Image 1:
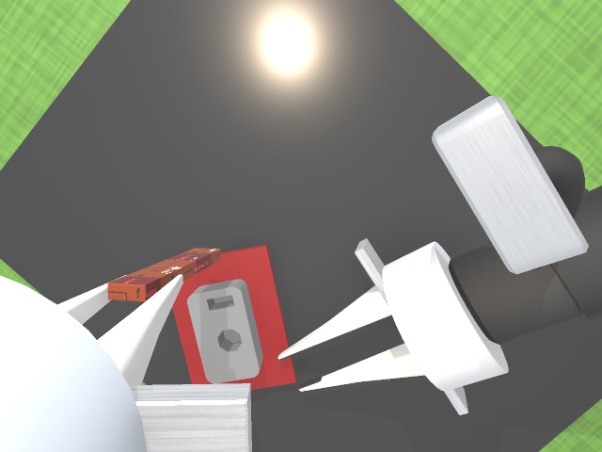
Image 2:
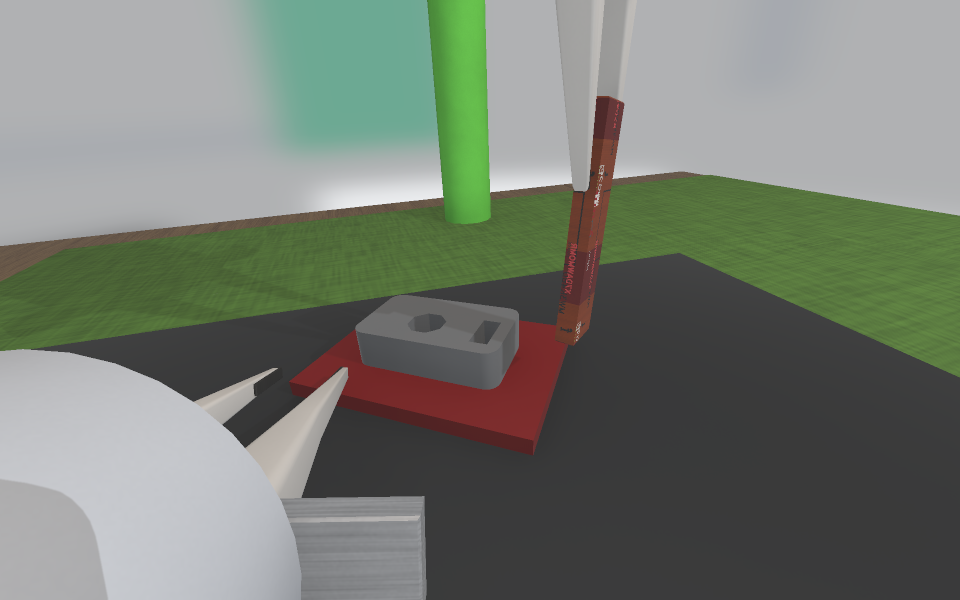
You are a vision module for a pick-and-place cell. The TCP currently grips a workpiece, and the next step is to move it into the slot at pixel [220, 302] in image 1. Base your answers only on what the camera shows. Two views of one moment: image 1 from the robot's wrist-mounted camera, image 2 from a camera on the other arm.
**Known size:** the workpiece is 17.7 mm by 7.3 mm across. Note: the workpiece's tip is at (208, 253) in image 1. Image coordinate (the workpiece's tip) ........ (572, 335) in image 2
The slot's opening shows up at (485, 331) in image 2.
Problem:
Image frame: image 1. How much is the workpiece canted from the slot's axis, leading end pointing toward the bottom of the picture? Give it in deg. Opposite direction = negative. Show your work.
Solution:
Leading end at (208, 253)
50 mm back along its center line: (166, 273)
If it were straight, that would be at (177, 276)
The difference has a component of 3.2 px toward the top of the picture
At about 1.89 px/mm, that's 3.2 / 1.89 = 1.7 mm
Its back end leans asin(1.7 / 50) = 2° that way, so its leading end points toward the bottom of the picture
So: 2
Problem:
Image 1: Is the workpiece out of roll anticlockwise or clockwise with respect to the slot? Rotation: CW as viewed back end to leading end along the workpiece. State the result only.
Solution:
clockwise
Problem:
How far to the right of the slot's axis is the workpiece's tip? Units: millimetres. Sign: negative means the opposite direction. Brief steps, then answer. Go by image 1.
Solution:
Leading end at (208, 253), slot at (220, 302)
Gap along the axis ≈ 5.5 mm
Pushed straight in, it lands at (210, 251)
Its miss has a component of 8.5 px to the left
Scale that way ≈ 1.44 px/mm
Offset = 8.5 / 1.44 = 5.9 mm
So: -5.9
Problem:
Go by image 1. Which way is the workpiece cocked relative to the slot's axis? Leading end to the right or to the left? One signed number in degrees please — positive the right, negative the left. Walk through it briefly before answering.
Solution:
Leading end at (208, 253)
50 mm back along its center line: (166, 273)
If it were straight, that would be at (177, 276)
The difference has a component of 10.5 px to the left
At about 1.91 px/mm, that's 10.5 / 1.91 = 5.5 mm
Its back end leans asin(5.5 / 50) = 6° that way, so its leading end points to the right
So: 6
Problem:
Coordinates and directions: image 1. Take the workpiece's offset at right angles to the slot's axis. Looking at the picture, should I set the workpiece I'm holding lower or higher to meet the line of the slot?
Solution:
lower
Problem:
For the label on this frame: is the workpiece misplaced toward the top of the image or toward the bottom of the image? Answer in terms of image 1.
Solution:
Top
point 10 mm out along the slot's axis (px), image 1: (216, 308)
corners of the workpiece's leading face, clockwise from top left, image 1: (196, 248), (220, 249), (220, 259), (196, 258)
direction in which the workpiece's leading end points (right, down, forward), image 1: [0.16, -0.09, 0.98]
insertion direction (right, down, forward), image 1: [0.05, -0.12, 0.99]
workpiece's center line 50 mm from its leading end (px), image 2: (591, 202)
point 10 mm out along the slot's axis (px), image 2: (484, 310)
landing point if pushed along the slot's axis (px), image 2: (571, 347)
